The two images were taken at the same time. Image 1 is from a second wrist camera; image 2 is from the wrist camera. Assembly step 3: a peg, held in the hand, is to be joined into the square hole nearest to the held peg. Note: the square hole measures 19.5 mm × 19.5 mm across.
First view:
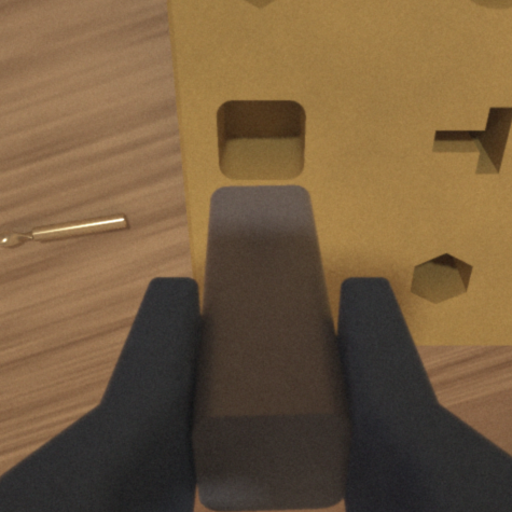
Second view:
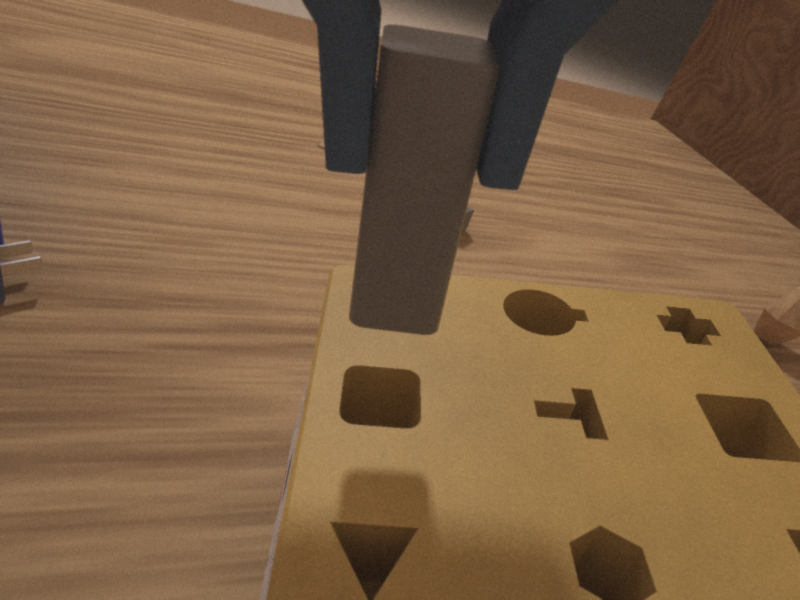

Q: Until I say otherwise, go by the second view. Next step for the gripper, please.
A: Swing the peg's tail end 2° to the left, pivoting on its tip. Shift the peg 3 mm away from the viewer. Then guide it straight in.
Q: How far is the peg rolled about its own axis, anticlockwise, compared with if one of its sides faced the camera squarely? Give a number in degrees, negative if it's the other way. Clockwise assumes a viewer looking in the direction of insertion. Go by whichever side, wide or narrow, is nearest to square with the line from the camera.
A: 5
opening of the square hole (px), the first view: (261, 141)
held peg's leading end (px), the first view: (260, 228)
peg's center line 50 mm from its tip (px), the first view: (272, 453)
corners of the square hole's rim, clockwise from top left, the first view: (215, 100), (306, 100), (303, 179), (219, 179)
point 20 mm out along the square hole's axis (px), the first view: (260, 187)
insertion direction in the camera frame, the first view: [0.00, -0.60, 0.80]
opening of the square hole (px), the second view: (381, 395)
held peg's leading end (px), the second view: (394, 303)
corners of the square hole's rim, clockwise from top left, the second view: (345, 364), (420, 370), (421, 430), (337, 423)
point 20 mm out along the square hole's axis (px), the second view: (388, 334)
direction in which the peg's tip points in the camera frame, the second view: [-0.14, 0.80, 0.58]
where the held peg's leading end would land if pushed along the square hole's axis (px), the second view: (381, 403)
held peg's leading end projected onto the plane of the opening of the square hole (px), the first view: (262, 151)
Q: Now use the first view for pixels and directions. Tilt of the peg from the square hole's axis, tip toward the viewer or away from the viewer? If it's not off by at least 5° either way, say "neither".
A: neither
